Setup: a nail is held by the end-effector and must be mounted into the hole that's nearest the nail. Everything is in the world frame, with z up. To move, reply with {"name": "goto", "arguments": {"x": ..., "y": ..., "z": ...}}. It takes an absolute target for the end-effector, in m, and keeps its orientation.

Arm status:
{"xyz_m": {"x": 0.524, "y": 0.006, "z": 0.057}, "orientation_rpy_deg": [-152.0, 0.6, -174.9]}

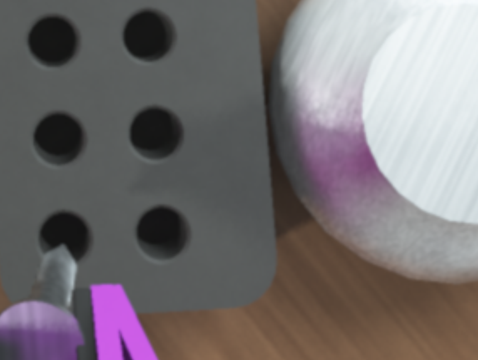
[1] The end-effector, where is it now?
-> {"x": 0.524, "y": 0.006, "z": 0.057}
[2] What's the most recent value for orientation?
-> [-152.0, 0.6, -174.9]
